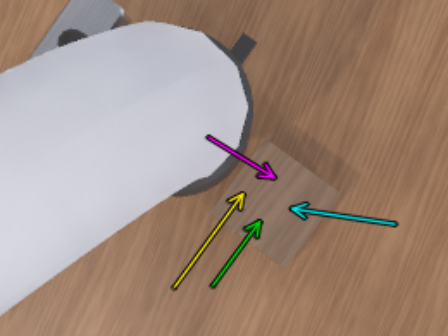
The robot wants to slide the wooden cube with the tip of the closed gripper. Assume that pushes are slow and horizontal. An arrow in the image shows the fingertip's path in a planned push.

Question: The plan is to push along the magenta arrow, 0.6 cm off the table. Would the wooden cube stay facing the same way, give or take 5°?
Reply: No
